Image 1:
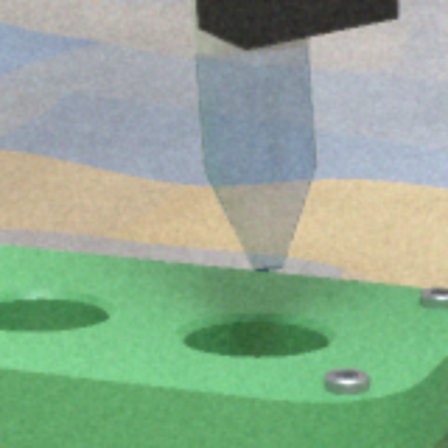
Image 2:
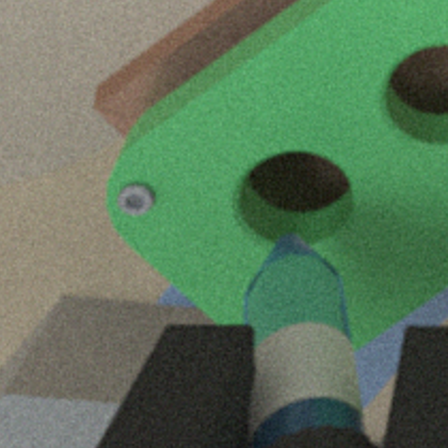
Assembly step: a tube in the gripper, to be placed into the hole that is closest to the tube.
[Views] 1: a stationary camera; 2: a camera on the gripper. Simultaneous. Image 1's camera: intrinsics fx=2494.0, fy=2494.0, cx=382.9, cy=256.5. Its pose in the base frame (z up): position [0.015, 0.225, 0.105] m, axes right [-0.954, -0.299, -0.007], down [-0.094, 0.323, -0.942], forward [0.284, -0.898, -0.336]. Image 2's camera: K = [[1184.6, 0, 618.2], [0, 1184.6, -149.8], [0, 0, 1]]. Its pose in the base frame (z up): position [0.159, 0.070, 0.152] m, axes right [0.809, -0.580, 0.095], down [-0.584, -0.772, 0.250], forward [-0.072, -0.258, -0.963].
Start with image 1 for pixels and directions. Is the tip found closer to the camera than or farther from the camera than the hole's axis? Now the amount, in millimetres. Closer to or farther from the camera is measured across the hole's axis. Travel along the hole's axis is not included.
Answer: 0 mm

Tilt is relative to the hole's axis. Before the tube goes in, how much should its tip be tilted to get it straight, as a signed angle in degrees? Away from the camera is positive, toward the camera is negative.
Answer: +8°

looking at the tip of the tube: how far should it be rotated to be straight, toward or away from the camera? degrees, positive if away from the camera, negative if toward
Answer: +8°
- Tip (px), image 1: (268, 269)
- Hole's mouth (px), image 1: (256, 334)
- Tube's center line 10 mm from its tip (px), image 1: (260, 161)
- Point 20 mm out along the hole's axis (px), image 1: (258, 123)
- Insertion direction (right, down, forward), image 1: [-0.02, 0.97, 0.25]
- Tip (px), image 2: (288, 243)
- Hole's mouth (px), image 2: (295, 202)
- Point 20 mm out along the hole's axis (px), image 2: (276, 317)
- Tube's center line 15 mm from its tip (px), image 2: (297, 331)
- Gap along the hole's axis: 6 mm
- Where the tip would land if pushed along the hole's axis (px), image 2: (294, 210)
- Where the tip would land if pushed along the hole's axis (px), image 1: (267, 333)
